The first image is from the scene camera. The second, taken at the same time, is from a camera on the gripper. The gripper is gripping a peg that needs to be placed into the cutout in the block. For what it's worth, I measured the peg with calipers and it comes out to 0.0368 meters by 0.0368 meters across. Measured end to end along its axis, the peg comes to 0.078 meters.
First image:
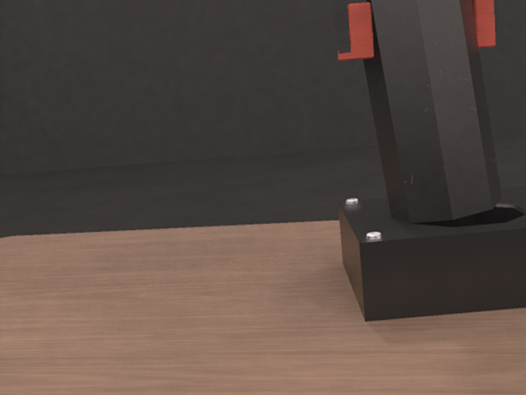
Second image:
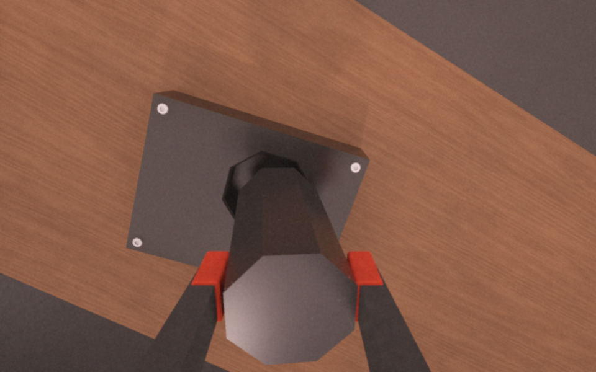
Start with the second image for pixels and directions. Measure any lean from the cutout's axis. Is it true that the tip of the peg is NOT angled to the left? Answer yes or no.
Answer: no

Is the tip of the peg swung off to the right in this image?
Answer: No.

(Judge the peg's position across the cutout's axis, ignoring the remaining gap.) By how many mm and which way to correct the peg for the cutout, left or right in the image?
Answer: 5.8 mm left

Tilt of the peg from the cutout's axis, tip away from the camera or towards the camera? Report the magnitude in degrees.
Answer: Towards, 1°

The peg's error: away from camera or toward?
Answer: Away from the camera.

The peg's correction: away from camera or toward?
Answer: Toward the camera.
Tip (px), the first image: (446, 208)
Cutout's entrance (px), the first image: (464, 213)
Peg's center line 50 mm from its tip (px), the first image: (423, 71)
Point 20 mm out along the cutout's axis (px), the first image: (461, 158)
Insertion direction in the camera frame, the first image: [0.09, 0.98, 0.16]
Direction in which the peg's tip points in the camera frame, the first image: [0.20, 0.97, 0.15]
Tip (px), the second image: (278, 204)
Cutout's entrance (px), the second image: (267, 195)
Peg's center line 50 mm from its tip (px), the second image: (284, 258)
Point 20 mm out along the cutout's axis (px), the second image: (263, 211)
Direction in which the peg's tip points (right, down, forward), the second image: [-0.10, -0.34, 0.94]
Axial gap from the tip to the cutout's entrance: 2.2 mm
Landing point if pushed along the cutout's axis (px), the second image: (278, 202)
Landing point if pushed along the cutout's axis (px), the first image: (446, 214)
